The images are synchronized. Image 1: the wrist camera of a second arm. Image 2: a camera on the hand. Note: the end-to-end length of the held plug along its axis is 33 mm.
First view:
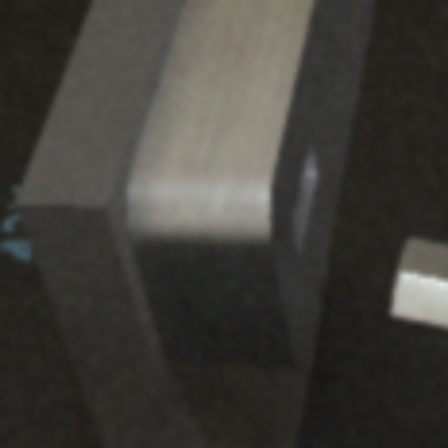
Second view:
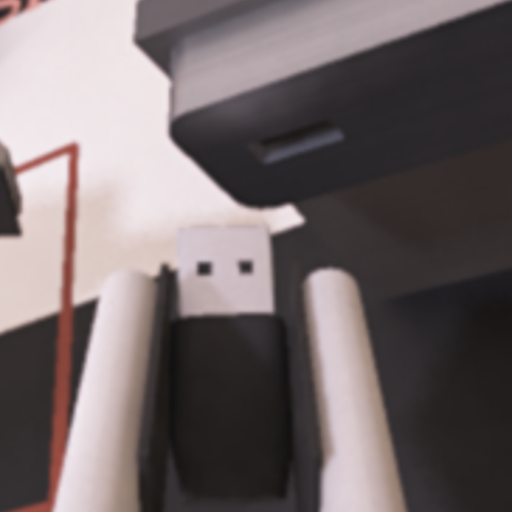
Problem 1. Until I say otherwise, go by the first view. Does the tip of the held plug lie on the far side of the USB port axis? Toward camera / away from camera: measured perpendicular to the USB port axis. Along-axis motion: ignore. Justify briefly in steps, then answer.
The first view: tip at (398, 274), USB port at (305, 198)
The second view: tip at (223, 230), USB port at (295, 141)
Let g be the gap along the axis, d the offset away from the first view's camera, and s the offset downward in the first view
s ≈ 7.4 mm
In the first view it looks 9.2 mm out along the axis: 0.98 g + 0.19 d = 9.2
In the second view it looks -9.9 mm across the axis (right is positive): 0.94 d - 0.35 s = -9.9
Solving: g = 10.9 mm, d = -7.8 mm
Final answer: No
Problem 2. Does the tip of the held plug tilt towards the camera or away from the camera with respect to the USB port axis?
Towards
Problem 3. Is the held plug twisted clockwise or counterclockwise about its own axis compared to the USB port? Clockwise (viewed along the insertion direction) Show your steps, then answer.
Across its tip, its midline runs from (394, 295) to (403, 253)
Matched to the USB port, that would run from (395, 289) to (401, 259)
So it's rolled about 30° clockwise
Final answer: Clockwise
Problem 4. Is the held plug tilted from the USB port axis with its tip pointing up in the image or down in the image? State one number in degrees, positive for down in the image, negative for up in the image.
-11
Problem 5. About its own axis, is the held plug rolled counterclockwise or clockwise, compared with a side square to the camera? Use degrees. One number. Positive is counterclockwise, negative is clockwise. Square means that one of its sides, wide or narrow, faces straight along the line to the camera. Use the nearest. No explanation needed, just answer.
18
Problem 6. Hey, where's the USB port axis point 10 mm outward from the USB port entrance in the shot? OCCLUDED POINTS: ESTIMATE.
(401, 201)
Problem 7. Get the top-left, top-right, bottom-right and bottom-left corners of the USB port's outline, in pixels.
(311, 140), (316, 174), (299, 258), (293, 224)
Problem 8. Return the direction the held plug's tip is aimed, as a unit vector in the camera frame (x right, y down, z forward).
[-0.98, -0.21, -0.05]
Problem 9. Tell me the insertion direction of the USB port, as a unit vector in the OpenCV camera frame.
[-1.00, -0.03, 0.06]
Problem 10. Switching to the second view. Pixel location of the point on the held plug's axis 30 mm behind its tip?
(233, 474)
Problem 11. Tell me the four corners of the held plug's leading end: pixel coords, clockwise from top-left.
(177, 227), (269, 223), (268, 234), (178, 238)
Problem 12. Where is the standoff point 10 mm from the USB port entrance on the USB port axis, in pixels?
(298, 205)
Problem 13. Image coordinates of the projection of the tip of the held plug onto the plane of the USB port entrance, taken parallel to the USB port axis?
(224, 162)
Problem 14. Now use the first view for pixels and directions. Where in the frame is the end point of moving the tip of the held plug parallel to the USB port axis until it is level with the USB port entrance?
(288, 271)
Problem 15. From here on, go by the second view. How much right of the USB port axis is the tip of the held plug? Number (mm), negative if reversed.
-9.7
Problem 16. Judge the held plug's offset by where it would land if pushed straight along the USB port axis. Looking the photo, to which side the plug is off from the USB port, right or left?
Left
